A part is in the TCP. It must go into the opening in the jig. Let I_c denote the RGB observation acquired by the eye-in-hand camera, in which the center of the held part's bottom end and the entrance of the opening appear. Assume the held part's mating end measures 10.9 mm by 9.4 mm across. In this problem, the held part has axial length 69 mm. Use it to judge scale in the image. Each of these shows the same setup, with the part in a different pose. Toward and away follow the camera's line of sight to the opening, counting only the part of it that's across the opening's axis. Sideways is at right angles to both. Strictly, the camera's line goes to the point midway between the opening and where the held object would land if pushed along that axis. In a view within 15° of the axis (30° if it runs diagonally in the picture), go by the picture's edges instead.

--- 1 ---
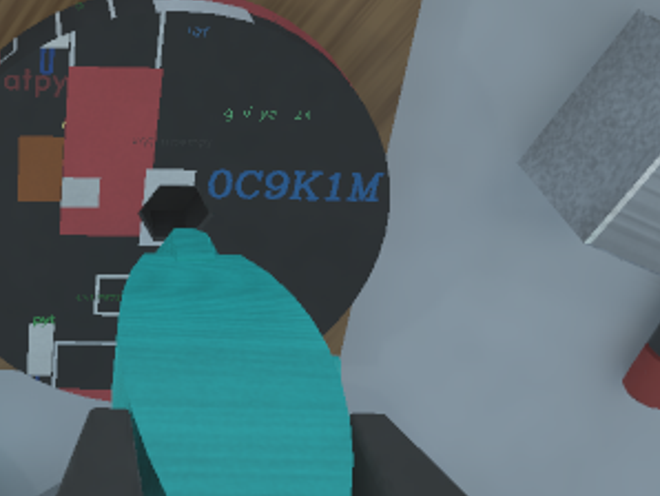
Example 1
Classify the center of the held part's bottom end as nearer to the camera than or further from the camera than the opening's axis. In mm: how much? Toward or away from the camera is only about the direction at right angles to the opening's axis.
0.0 mm
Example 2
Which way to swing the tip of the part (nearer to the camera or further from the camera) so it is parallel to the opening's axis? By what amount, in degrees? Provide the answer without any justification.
0 degrees
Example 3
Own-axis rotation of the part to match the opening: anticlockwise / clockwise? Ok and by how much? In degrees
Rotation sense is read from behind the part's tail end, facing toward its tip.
0 degrees
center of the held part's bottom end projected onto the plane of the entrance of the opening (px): [175, 214]
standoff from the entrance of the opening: 8.3 mm

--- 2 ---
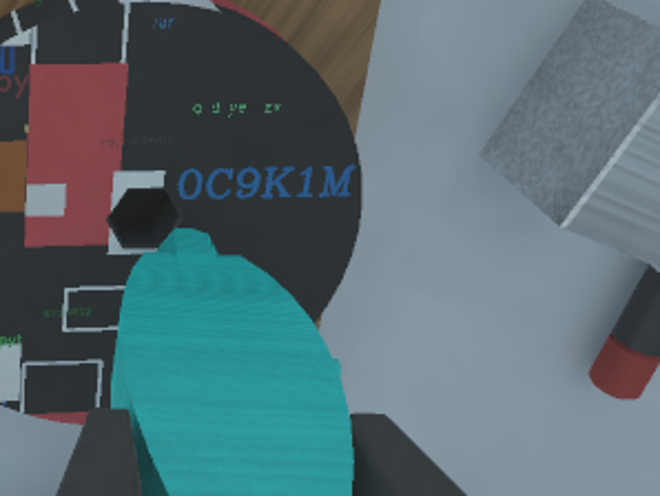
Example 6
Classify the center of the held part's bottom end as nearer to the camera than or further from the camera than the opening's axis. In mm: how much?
further, 5.9 mm
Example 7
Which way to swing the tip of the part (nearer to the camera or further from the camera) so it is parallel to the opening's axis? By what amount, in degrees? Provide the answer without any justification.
0 degrees
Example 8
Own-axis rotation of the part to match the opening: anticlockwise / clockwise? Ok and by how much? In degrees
anticlockwise, 2 degrees
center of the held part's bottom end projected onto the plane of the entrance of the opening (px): [180, 237]
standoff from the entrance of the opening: 1.0 mm

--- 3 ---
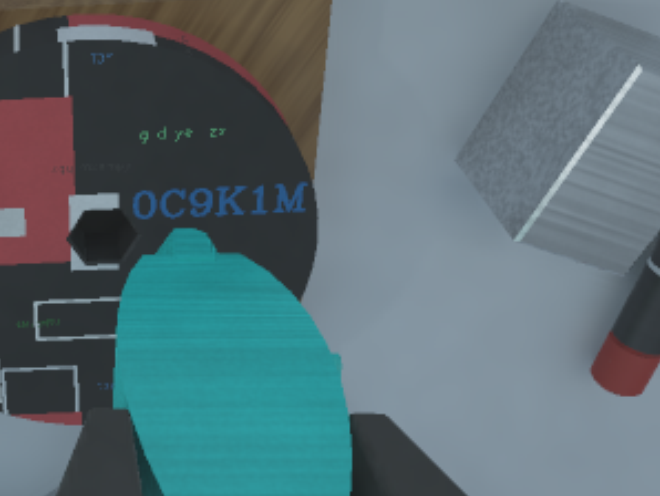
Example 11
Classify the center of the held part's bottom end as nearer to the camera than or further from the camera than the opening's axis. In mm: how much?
nearer, 1.0 mm
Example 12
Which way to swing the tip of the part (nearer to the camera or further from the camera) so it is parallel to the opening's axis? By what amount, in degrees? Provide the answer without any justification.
0 degrees
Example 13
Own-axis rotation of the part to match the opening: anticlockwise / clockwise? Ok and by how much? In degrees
anticlockwise, 3 degrees
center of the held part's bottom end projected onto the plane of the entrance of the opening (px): [176, 219]
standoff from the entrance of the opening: 6.6 mm
